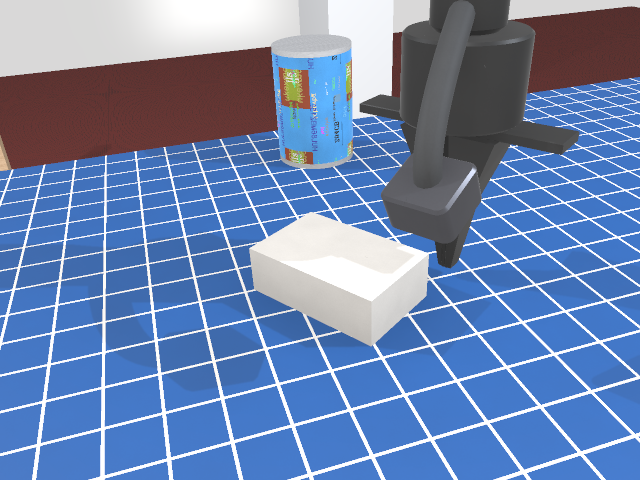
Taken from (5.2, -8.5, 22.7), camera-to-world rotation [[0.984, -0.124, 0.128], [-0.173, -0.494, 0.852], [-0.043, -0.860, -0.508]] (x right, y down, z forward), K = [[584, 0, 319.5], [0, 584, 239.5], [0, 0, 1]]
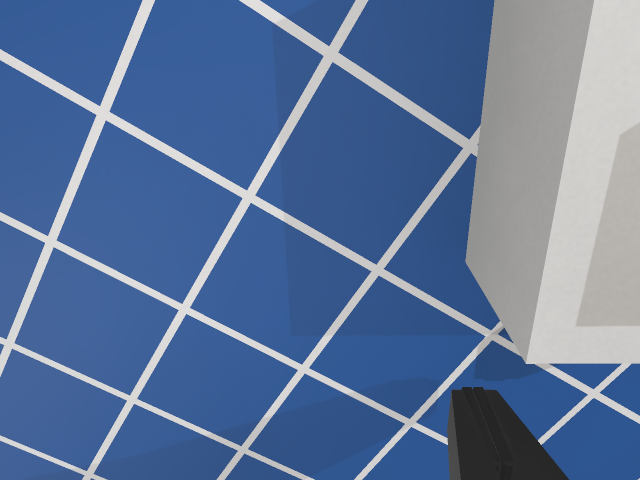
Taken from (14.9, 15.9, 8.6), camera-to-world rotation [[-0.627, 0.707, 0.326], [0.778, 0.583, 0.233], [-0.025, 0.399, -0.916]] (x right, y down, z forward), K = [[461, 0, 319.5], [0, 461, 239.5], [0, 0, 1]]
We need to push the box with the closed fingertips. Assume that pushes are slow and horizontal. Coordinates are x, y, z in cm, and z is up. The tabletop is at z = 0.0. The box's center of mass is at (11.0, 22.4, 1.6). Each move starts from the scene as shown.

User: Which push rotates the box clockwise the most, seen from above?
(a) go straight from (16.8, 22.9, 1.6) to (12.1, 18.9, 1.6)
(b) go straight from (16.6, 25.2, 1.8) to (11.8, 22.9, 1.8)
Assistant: (a)

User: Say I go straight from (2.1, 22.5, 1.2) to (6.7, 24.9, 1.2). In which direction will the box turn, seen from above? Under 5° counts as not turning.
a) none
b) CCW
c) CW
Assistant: c

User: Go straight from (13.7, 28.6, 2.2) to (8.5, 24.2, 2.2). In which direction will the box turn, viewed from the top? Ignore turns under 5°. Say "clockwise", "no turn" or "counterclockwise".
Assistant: counterclockwise

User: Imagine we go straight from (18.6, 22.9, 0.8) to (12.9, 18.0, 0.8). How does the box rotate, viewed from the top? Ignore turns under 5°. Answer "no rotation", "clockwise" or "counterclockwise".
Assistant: clockwise

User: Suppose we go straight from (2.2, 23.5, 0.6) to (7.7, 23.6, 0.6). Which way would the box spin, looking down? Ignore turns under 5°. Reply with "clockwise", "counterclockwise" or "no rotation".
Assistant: clockwise

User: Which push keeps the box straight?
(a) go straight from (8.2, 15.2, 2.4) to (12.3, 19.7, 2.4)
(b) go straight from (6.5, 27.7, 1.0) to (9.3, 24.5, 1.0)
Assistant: (b)

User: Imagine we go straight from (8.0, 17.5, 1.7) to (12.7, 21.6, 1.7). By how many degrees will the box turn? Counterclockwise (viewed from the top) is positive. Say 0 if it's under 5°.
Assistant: 28

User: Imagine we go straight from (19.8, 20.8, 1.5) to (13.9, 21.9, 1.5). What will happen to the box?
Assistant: It slides, and turns clockwise by about 10° (seen from above).

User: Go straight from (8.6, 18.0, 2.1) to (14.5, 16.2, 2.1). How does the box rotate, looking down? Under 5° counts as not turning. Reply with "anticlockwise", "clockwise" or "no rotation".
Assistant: anticlockwise
